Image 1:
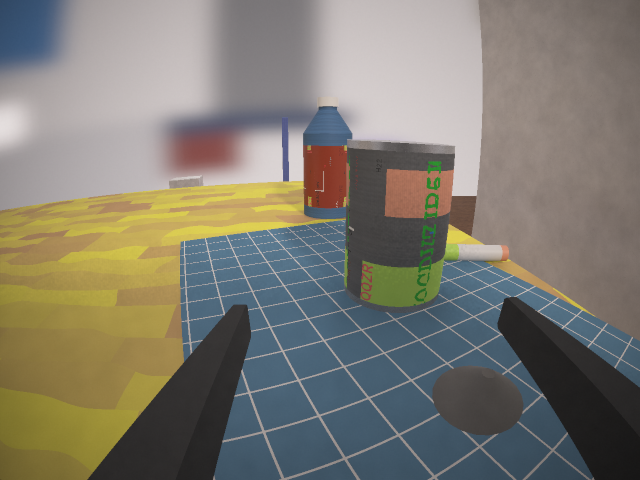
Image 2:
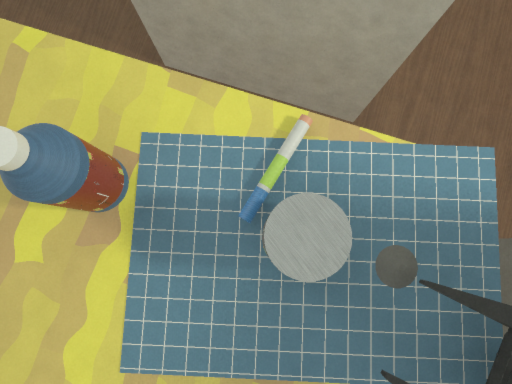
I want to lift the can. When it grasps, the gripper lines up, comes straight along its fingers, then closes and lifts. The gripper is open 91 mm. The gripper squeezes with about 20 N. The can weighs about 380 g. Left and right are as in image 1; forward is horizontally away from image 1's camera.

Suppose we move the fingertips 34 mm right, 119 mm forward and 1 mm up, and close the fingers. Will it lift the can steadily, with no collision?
Yes

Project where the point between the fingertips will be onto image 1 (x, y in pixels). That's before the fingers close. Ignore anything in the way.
[400, 219]
